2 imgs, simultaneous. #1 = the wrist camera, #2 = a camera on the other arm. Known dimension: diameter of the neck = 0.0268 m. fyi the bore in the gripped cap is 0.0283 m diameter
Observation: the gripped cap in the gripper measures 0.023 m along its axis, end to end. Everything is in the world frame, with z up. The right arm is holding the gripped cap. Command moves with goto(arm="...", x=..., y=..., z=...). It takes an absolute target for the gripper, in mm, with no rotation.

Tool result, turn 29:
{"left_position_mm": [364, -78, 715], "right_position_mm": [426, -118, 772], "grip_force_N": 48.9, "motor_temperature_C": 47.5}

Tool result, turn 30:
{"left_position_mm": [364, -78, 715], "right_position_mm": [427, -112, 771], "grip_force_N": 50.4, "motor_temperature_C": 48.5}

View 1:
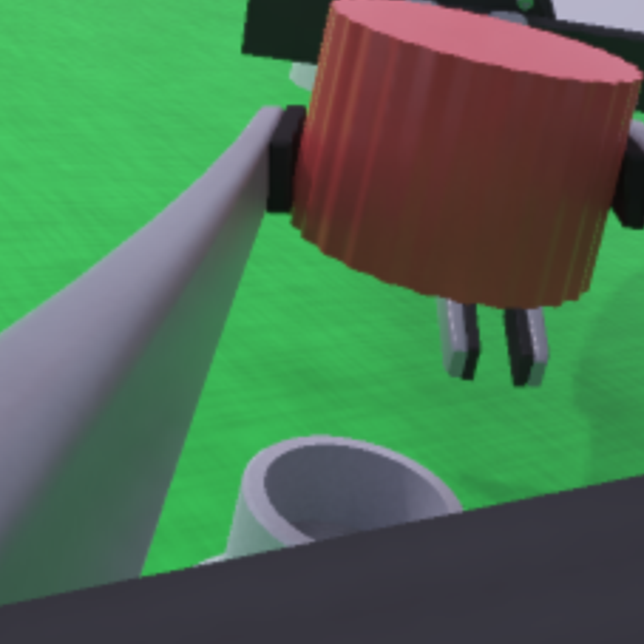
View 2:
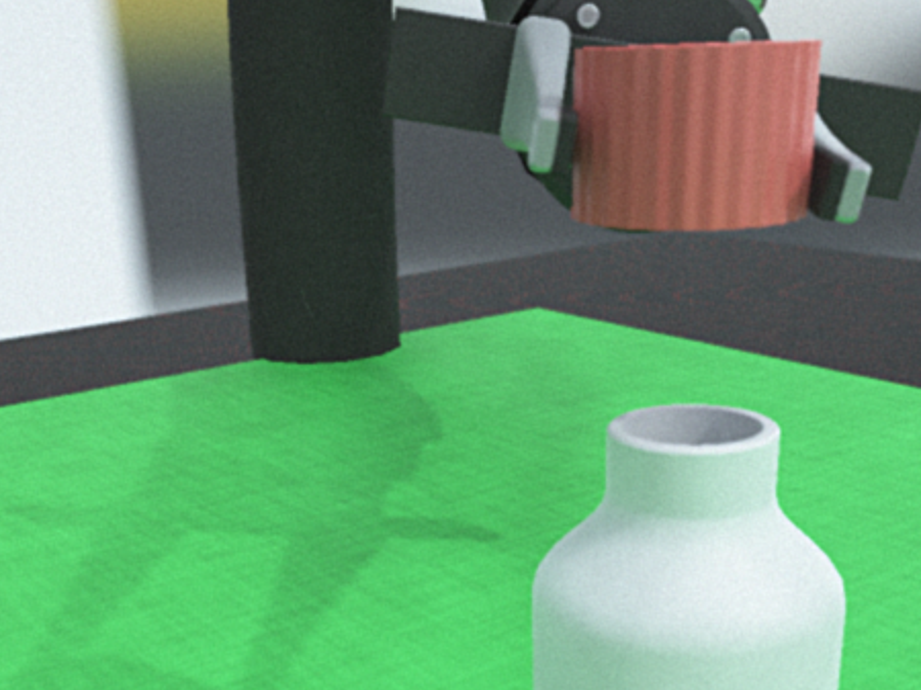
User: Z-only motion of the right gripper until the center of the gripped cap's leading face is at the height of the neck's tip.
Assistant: goto(arm="right", x=427, y=-112, z=739)
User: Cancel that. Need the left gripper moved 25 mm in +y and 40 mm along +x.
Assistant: goto(arm="left", x=404, y=-53, z=715)
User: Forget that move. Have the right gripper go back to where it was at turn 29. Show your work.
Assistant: Now at [427, -112, 771]
Move by [-1, -6, 1]
x: 427 - 1 = 426
y: -112 - 6 = -118
z: 771 + 1 = 772
So: goto(arm="right", x=426, y=-118, z=772)
